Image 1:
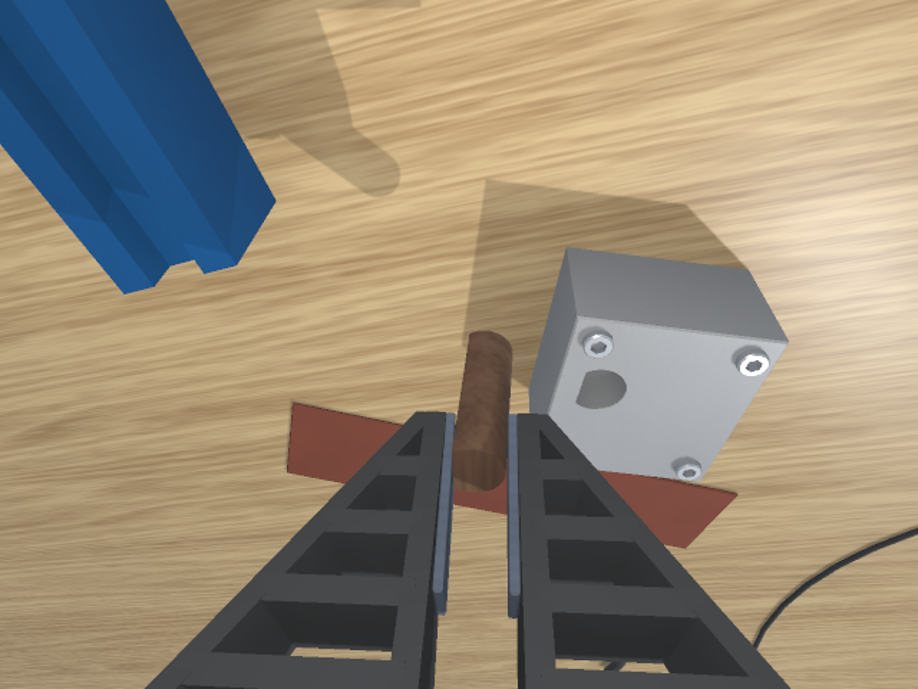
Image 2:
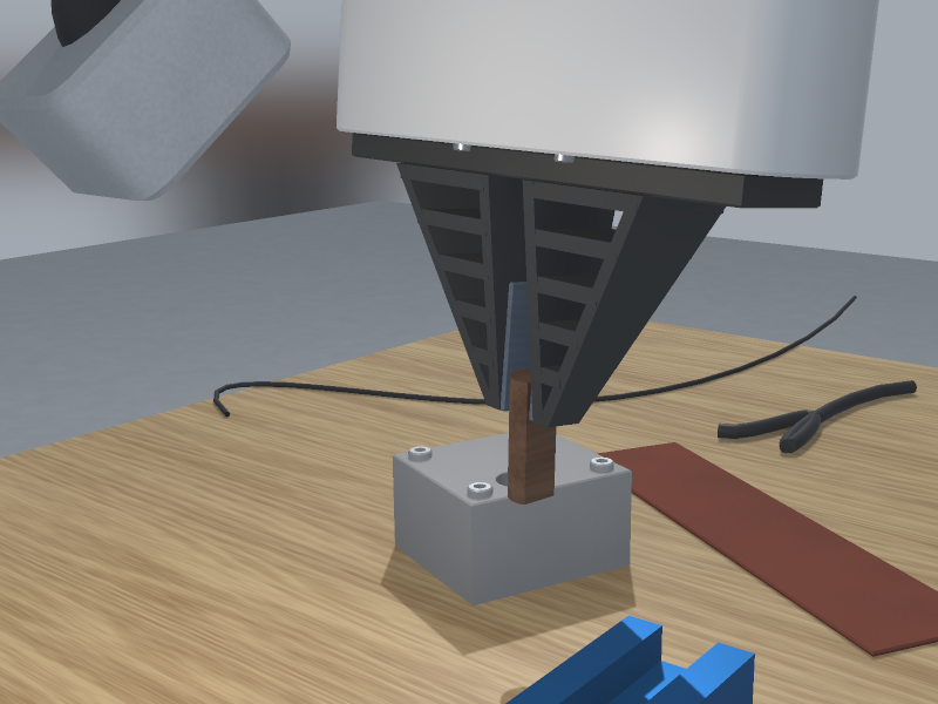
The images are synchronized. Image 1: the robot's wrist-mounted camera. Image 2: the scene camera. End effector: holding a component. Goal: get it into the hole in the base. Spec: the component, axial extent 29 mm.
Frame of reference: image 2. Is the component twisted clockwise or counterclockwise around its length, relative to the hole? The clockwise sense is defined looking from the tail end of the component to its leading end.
counterclockwise

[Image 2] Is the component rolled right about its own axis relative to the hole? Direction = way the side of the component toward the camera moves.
yes

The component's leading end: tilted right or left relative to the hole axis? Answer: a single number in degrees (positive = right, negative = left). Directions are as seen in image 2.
-1.4

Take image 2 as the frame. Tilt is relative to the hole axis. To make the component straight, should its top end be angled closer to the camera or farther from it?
It should be angled farther from the camera.

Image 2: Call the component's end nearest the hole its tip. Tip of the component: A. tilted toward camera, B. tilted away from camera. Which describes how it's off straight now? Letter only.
B

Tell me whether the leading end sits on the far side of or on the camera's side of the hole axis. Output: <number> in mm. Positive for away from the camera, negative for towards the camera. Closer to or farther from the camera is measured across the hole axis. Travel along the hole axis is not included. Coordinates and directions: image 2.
-29

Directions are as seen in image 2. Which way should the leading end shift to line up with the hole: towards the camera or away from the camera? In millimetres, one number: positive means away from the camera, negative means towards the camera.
+29

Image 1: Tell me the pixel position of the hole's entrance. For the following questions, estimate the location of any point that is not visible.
(597, 390)

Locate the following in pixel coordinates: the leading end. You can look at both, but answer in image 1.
(485, 352)

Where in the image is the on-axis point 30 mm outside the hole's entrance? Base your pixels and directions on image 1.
(618, 509)

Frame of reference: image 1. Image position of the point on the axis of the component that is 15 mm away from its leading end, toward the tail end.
(478, 408)

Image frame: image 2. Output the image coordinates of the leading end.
(530, 495)

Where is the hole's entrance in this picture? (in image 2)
(519, 478)

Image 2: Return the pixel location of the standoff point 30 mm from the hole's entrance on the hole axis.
(519, 363)

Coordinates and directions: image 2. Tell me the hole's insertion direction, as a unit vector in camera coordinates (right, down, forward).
[0.01, 0.97, 0.25]

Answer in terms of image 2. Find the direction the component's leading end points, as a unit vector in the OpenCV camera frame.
[-0.01, 0.96, 0.30]

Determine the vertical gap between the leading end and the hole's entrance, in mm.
7

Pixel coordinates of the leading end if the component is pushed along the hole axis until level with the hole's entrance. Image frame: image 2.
(530, 523)

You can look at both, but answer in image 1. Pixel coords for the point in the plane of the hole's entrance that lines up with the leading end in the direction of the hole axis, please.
(486, 329)

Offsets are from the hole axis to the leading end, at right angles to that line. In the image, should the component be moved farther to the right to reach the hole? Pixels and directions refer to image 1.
Yes

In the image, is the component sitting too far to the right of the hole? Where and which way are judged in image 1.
No
